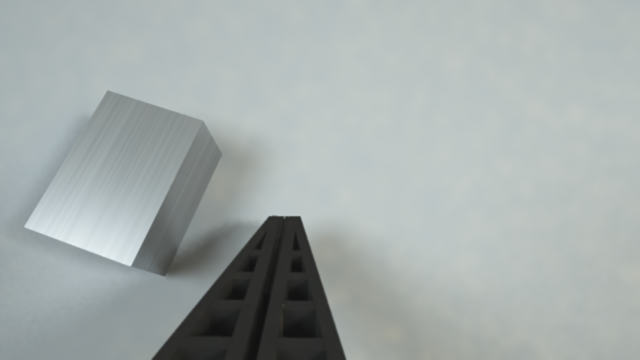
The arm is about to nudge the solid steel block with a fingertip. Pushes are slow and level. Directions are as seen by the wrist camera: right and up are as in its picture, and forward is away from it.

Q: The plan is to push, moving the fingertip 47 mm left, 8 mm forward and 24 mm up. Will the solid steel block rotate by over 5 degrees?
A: Yes.

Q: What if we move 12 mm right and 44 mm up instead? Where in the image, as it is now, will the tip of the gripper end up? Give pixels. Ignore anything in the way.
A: [326, 83]
